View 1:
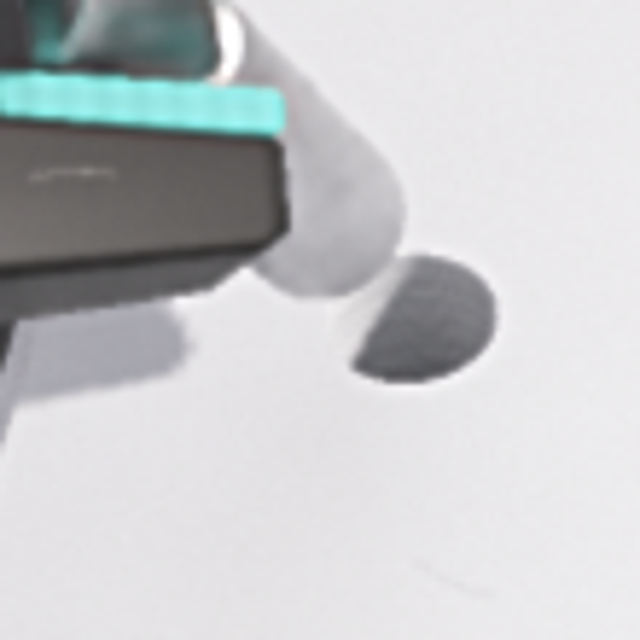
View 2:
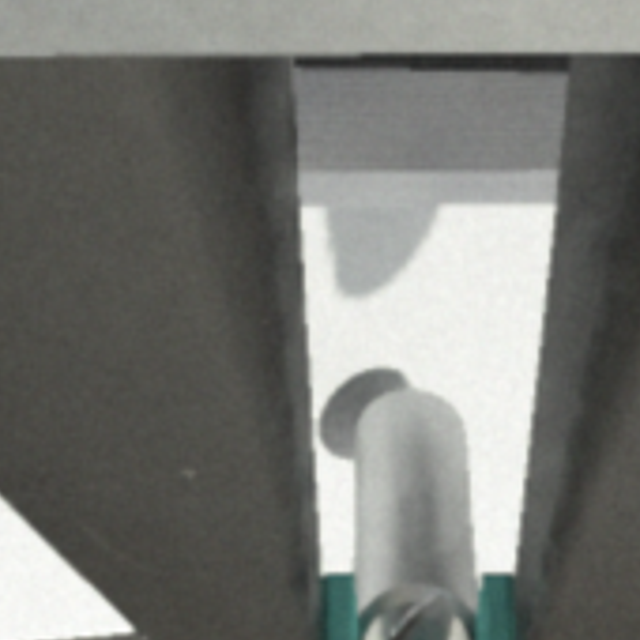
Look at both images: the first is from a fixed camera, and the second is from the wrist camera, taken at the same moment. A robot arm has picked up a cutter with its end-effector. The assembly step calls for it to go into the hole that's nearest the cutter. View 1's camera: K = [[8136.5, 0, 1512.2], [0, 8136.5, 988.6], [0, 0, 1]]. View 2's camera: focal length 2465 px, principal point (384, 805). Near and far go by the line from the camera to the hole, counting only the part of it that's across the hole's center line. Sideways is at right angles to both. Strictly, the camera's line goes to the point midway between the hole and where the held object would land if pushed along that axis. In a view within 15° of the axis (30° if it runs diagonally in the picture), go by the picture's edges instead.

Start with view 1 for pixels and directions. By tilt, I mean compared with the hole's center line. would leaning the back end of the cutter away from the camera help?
yes
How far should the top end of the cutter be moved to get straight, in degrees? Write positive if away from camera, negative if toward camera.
+25°
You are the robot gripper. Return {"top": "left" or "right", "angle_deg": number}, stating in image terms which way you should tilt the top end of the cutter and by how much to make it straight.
{"top": "right", "angle_deg": 13}
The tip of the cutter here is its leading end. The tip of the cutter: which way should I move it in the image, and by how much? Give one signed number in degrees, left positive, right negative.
13°
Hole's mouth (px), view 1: (411, 318)
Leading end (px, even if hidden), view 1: (326, 221)
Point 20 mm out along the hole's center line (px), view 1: (372, 50)
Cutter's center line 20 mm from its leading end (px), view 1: (213, 111)
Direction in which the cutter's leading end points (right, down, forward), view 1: [0.13, 0.17, 0.98]
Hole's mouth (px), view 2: (368, 414)
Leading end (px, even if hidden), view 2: (410, 434)
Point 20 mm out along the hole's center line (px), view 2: (481, 559)
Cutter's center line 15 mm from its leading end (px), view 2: (413, 527)
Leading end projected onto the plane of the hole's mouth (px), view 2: (366, 379)
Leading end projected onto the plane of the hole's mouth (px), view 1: (343, 326)
